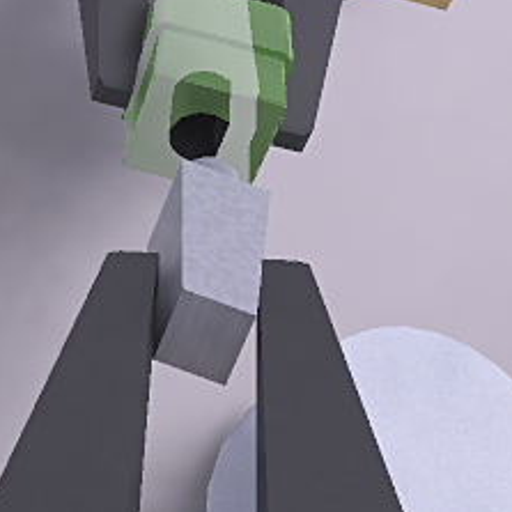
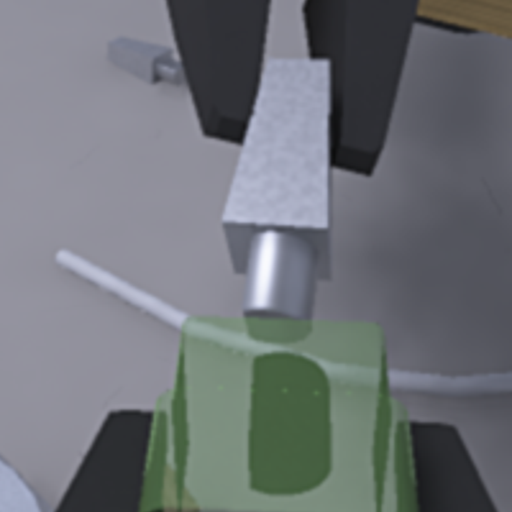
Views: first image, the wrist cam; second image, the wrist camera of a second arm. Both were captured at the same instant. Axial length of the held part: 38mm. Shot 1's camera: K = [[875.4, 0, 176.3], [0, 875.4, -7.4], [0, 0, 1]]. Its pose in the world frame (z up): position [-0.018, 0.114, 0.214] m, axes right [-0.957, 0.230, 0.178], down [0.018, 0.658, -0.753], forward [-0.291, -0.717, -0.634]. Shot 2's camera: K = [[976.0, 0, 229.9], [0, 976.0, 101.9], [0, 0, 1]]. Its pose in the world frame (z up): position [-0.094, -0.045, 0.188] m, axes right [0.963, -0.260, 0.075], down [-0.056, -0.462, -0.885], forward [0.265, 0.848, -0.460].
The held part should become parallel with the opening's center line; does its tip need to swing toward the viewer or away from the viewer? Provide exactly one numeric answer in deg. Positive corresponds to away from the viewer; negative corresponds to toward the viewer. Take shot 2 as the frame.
-21.2
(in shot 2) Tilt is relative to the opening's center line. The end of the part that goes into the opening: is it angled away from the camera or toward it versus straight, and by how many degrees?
Away from the camera, 21.2°
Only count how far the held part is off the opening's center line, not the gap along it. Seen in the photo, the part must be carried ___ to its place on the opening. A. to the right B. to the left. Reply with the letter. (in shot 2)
A
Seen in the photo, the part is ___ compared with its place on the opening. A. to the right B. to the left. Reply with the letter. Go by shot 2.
B
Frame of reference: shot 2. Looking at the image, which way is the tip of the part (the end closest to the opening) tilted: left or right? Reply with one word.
left
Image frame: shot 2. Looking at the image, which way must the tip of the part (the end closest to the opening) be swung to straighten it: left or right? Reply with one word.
right
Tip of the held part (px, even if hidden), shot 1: (209, 187)
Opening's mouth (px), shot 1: (202, 138)
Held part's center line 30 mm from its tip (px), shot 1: (205, 297)
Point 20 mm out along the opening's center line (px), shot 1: (196, 238)
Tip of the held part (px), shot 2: (269, 327)
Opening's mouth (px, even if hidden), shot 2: (281, 385)
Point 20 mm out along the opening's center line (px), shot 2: (284, 264)
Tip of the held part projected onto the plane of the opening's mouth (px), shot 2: (266, 389)
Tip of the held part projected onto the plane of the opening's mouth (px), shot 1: (211, 143)
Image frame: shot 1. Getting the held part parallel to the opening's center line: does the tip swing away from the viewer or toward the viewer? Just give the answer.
Toward
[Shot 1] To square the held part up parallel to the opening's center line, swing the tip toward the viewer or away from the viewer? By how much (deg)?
Toward, 21.8 degrees
